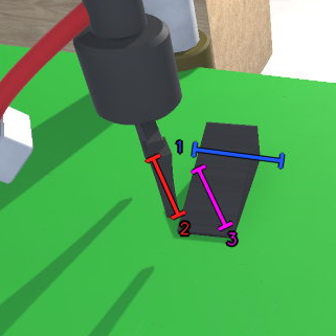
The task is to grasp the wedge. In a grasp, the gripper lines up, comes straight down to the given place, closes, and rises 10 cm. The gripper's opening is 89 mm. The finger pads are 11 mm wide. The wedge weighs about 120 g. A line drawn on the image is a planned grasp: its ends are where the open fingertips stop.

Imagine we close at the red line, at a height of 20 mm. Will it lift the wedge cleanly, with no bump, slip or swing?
No
